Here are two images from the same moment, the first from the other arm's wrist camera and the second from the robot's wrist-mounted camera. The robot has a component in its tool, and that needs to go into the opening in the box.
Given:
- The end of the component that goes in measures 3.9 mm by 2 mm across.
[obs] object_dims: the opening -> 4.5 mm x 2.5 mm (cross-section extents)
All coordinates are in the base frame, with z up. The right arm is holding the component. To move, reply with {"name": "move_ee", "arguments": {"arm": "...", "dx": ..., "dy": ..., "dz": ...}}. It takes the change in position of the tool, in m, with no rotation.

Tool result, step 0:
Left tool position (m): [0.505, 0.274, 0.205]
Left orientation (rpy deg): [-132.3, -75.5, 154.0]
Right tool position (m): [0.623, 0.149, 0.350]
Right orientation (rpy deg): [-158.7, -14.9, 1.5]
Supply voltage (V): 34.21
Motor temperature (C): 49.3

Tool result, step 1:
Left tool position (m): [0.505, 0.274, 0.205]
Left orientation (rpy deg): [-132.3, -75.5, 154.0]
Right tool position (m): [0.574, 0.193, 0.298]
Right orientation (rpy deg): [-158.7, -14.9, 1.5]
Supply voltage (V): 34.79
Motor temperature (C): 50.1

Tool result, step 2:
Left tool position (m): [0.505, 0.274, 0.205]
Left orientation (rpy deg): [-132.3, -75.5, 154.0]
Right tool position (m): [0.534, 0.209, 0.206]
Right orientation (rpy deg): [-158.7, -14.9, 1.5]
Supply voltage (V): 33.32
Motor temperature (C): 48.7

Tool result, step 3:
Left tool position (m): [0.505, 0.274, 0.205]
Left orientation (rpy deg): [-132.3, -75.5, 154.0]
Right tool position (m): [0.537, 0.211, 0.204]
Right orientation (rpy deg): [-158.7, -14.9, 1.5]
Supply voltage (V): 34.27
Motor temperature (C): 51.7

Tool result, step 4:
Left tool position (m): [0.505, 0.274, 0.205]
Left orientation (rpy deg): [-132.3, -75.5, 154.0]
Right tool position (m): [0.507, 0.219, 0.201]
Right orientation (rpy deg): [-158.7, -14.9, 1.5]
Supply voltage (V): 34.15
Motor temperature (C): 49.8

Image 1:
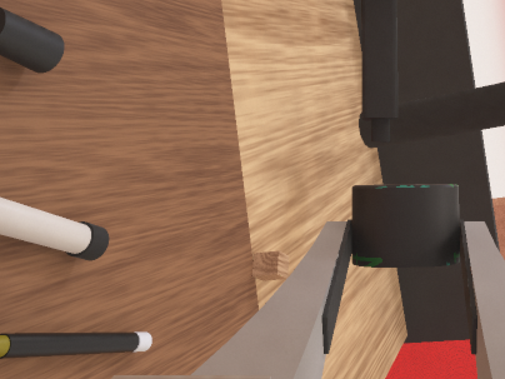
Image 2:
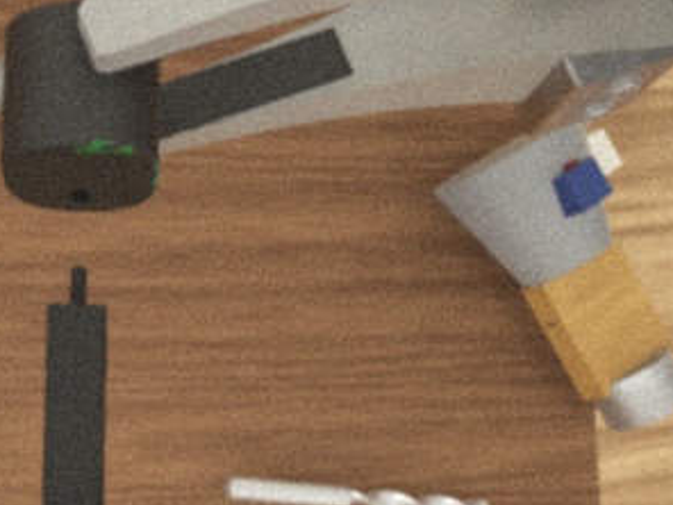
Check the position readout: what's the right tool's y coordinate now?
0.219 m
